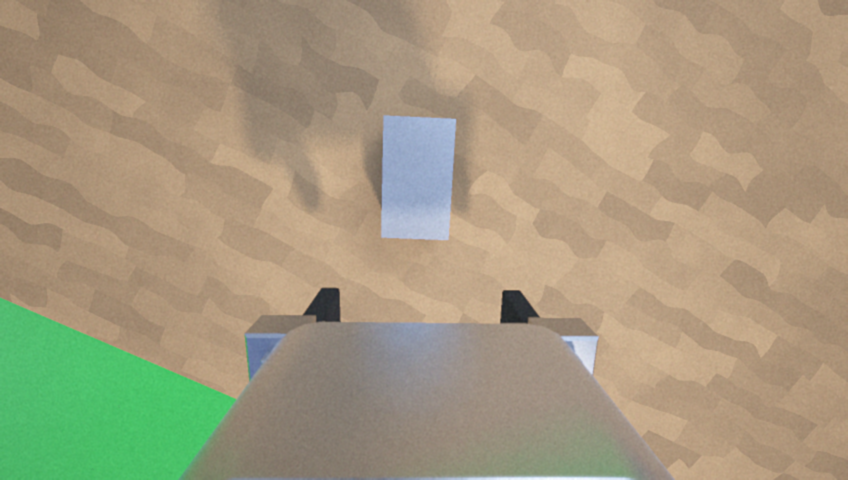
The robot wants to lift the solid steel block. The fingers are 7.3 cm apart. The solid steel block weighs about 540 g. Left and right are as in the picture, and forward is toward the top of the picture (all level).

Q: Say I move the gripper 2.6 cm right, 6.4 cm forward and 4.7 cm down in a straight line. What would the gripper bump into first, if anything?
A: The solid steel block
